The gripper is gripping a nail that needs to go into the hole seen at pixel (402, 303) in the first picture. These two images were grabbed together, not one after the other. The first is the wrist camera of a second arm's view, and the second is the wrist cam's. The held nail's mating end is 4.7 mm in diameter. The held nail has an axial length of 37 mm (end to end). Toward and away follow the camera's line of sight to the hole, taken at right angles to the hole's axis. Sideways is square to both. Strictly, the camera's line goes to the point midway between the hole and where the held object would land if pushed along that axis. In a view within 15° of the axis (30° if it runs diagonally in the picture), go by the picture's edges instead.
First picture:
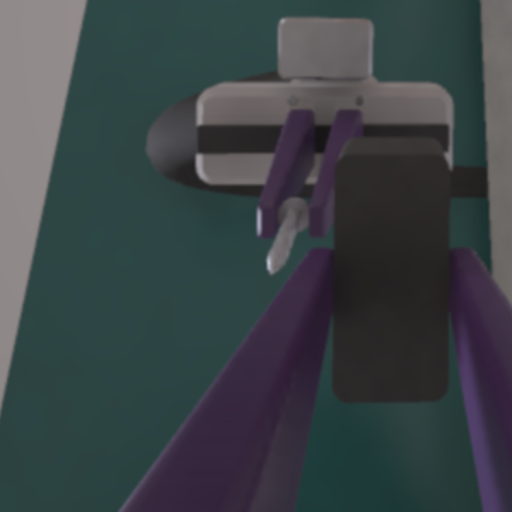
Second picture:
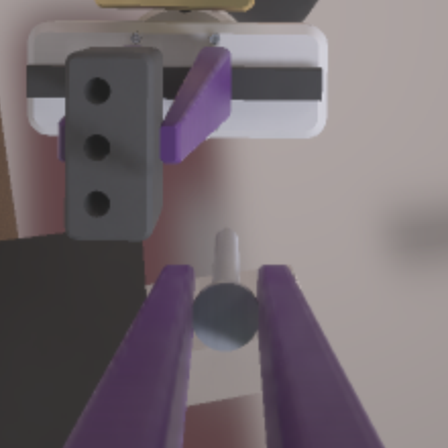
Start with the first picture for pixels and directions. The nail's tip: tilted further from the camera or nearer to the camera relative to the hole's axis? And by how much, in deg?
0.7° further

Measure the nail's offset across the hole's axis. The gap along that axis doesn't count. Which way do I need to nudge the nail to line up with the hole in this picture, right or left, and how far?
Right, 30.1 mm

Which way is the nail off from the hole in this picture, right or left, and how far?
Left, 30.1 mm

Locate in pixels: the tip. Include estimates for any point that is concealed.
(271, 273)

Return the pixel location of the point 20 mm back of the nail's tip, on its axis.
(285, 237)

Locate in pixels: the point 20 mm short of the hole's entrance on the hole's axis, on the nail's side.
(401, 261)

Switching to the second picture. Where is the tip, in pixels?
(226, 228)

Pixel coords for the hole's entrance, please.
(96, 204)

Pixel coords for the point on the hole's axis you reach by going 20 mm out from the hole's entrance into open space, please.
(71, 237)

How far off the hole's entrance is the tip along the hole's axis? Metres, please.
0.0139 m

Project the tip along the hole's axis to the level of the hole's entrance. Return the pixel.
(229, 205)

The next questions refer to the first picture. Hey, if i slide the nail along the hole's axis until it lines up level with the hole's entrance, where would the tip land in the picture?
(255, 304)
